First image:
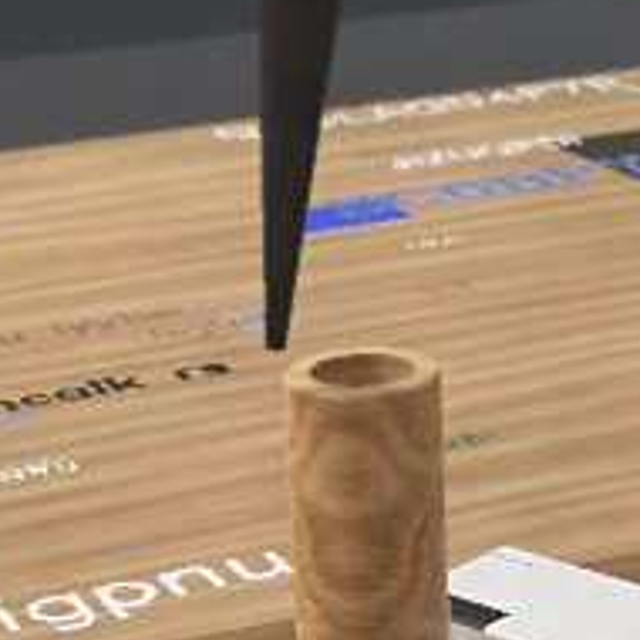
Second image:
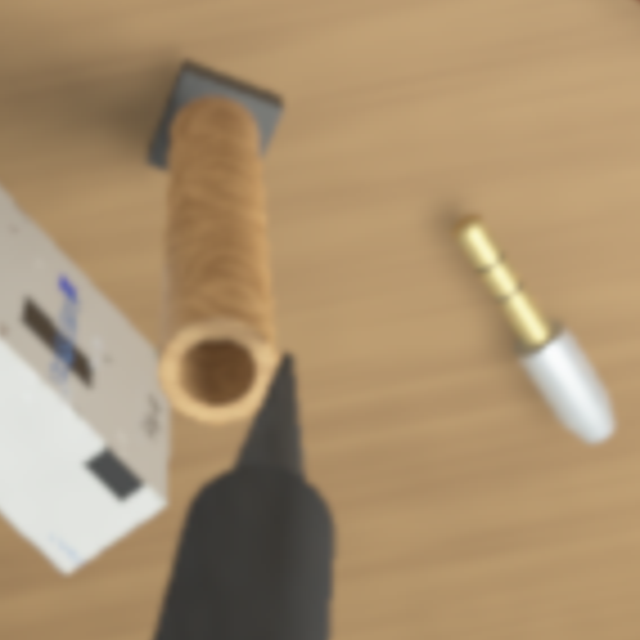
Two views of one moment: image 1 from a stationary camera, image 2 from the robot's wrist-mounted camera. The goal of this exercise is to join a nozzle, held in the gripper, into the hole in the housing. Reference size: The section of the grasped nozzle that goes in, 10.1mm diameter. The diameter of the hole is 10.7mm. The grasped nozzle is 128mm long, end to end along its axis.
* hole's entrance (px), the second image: x=217, y=372
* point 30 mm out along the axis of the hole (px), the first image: x=349, y=72
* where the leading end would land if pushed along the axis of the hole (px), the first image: x=277, y=390
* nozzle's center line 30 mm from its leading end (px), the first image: x=295, y=50
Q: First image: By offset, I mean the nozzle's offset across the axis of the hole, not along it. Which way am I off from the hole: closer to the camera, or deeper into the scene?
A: Closer to the camera.
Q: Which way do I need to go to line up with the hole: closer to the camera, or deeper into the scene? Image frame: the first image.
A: Deeper into the scene.
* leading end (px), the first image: x=275, y=347
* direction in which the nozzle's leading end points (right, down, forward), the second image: [-0.01, -0.32, 0.95]
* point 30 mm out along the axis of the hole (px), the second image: x=219, y=495
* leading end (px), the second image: x=286, y=359
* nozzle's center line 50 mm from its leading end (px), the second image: x=260, y=528
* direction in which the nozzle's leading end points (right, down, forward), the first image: [-0.10, 0.90, 0.42]
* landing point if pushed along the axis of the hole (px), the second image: x=285, y=343
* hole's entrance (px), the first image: x=362, y=369
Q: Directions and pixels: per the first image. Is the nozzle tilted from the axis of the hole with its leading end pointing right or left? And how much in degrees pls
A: left, 6°
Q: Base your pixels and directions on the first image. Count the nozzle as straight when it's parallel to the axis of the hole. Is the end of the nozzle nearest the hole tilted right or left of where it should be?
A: left
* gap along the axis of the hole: 4.4 mm
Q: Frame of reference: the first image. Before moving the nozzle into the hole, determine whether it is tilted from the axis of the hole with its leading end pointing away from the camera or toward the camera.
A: away
